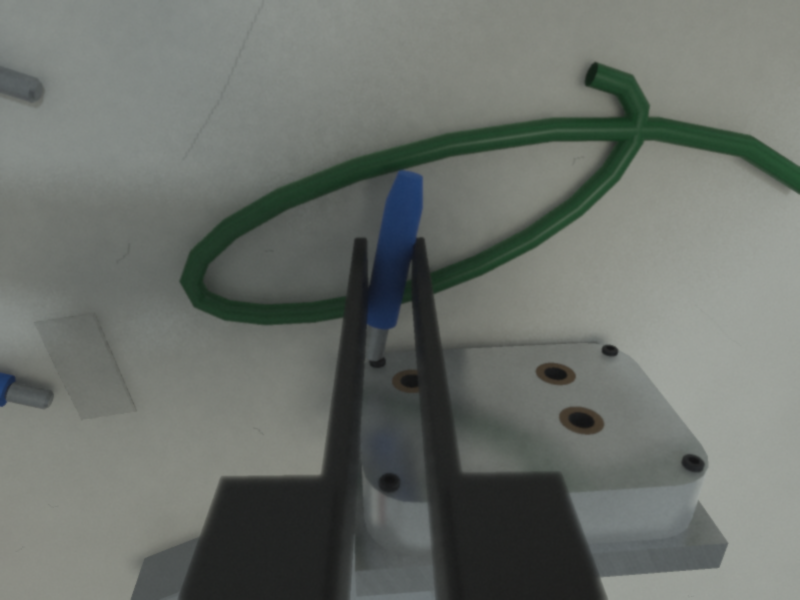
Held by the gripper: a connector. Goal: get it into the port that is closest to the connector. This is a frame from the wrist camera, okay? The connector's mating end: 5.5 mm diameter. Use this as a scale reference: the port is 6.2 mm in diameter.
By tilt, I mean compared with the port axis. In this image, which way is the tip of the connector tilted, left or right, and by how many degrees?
Left, 11.3 degrees
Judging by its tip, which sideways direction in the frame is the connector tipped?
Left
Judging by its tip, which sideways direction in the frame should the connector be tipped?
Right
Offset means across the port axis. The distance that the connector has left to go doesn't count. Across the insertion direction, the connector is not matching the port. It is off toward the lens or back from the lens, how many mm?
Back from the lens, 1.6 mm.
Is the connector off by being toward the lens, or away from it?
Away from the lens, 1.6 mm.
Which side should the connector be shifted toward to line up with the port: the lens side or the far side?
the lens side
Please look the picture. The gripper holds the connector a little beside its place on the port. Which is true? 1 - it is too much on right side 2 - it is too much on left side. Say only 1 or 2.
2
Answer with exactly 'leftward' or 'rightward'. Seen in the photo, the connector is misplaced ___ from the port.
leftward
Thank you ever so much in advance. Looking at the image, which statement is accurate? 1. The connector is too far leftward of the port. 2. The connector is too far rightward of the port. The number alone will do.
1
